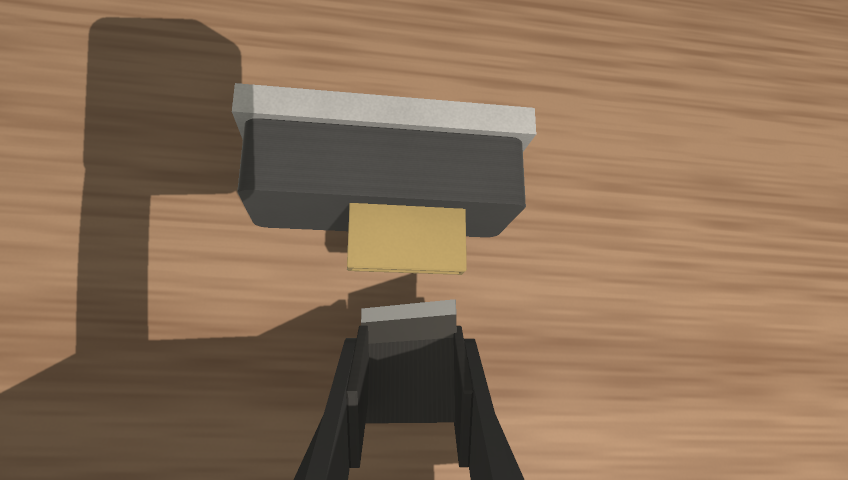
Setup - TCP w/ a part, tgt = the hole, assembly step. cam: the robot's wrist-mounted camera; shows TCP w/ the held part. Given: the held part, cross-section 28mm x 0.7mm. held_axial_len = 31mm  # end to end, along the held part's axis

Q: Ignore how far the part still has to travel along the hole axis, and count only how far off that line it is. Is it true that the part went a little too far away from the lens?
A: Yes
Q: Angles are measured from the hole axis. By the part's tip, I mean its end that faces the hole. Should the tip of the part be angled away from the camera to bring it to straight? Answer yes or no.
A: no
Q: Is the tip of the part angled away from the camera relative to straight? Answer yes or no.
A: yes
